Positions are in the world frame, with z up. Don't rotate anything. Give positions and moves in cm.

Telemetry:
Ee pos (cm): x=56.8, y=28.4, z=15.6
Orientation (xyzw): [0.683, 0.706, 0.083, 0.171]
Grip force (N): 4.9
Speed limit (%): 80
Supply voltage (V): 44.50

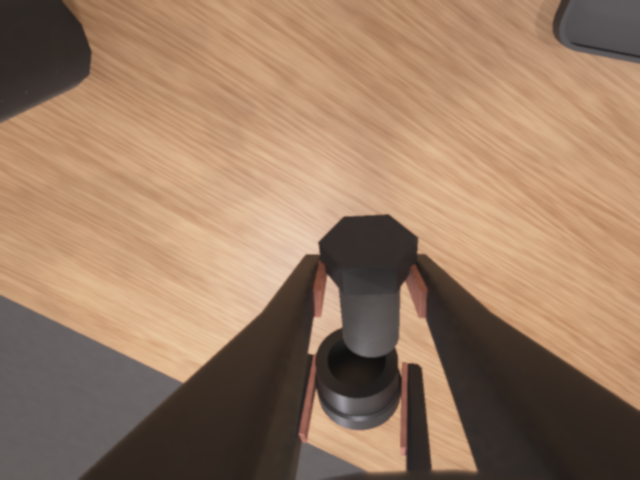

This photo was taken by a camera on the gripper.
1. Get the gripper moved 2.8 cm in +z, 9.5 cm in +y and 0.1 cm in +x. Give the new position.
x=56.9, y=37.9, z=18.4
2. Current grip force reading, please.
4.9 N
